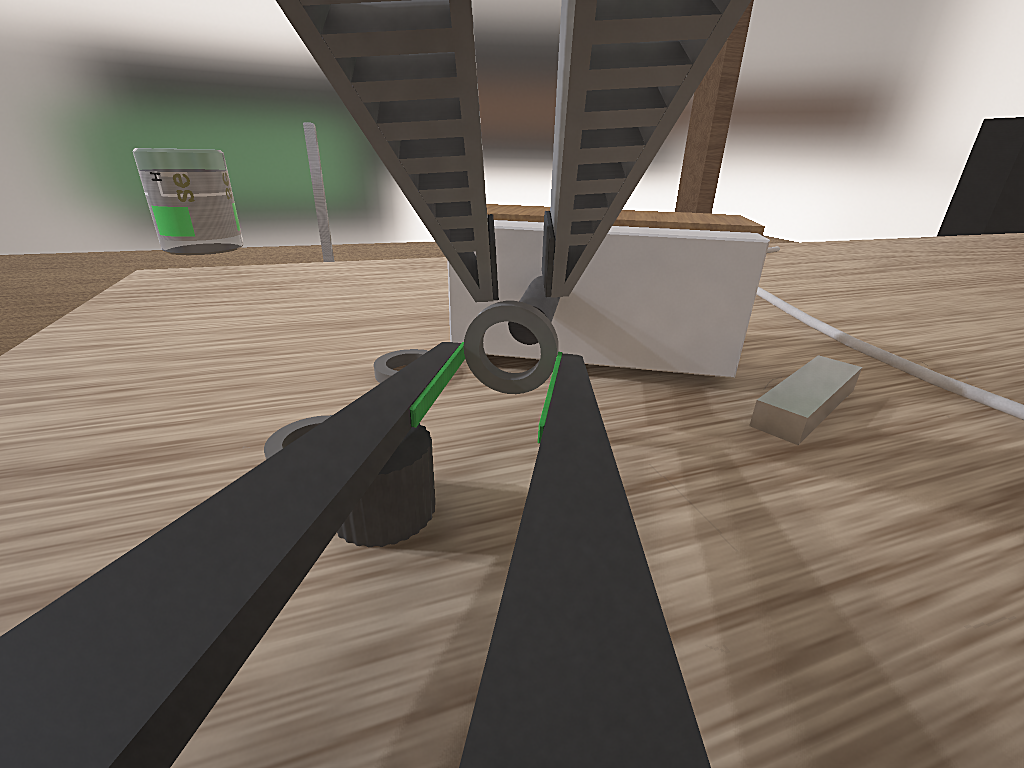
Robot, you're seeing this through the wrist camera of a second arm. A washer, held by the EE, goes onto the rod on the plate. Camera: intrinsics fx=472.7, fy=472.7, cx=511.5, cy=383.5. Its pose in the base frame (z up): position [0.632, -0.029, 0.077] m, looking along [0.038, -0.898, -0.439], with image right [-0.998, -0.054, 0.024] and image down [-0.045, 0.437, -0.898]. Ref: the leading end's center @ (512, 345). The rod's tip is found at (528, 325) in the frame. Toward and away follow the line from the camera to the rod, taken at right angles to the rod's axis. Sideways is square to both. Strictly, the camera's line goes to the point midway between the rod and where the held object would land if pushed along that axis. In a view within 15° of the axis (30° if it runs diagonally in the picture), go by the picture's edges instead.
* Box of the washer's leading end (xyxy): [468, 300, 558, 386]
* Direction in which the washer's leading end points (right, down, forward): [0.18, -0.43, 0.88]
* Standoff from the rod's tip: 6.1 mm
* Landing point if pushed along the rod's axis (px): (516, 337)
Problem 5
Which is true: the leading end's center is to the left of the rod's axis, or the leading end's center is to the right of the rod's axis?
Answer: Left
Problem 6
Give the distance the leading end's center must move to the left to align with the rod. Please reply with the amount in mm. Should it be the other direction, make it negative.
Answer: -1.5
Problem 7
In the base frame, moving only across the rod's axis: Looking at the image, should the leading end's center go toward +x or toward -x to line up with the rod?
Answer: -x
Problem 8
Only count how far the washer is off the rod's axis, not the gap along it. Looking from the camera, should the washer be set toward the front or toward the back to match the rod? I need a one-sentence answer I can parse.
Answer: It should be set toward the front.
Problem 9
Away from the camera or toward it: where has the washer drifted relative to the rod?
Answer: Away from it
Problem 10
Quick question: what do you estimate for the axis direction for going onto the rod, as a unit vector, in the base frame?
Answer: [-0.13, -0.99, 0.00]
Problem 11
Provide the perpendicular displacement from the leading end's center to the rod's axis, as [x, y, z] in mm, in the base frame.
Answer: [-3.3, 0.4, 4.2]
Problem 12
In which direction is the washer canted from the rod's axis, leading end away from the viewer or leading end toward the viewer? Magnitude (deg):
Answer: 0 degrees
